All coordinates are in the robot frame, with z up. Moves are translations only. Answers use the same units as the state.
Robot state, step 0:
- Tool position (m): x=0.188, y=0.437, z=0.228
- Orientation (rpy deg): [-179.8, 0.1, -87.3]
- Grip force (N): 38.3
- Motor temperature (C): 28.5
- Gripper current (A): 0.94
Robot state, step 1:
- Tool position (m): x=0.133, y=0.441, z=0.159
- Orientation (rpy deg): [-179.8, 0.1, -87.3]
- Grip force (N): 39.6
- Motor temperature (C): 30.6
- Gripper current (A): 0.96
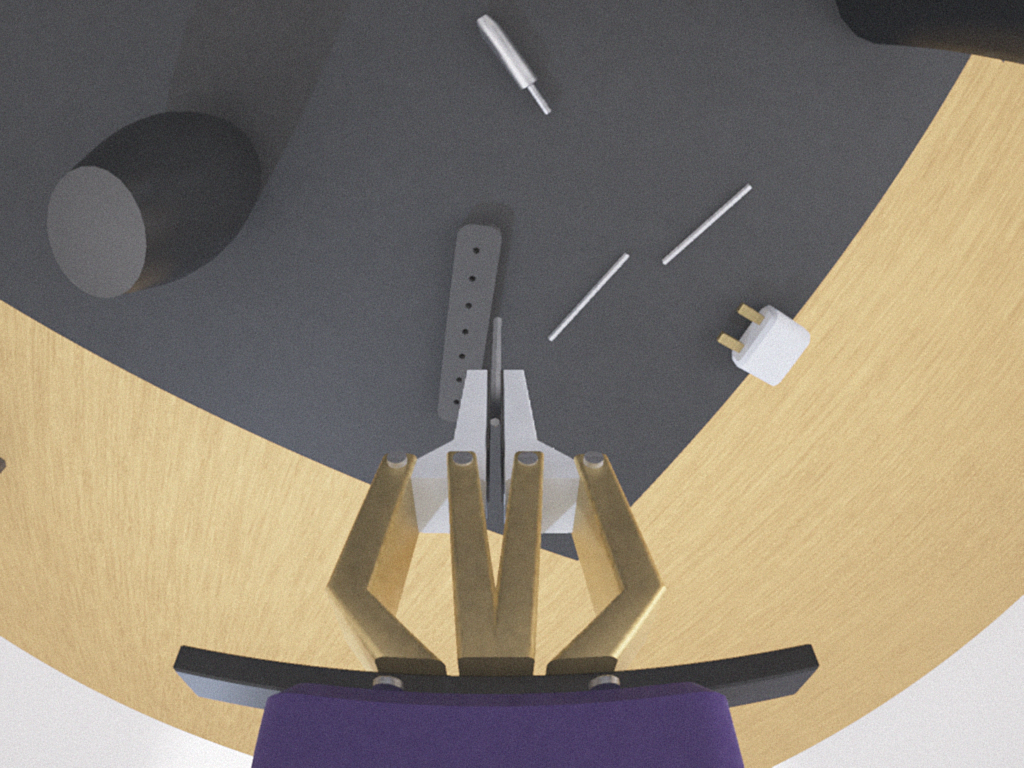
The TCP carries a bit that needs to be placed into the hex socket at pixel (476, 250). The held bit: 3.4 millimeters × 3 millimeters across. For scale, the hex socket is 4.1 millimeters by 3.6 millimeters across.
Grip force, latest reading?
39.6 N
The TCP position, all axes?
x=0.133, y=0.441, z=0.159
